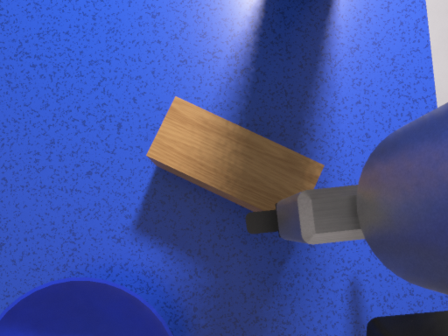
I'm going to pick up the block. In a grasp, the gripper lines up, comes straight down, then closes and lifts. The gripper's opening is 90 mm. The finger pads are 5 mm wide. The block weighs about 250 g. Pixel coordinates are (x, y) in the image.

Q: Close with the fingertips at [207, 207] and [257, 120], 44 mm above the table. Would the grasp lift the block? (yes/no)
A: yes
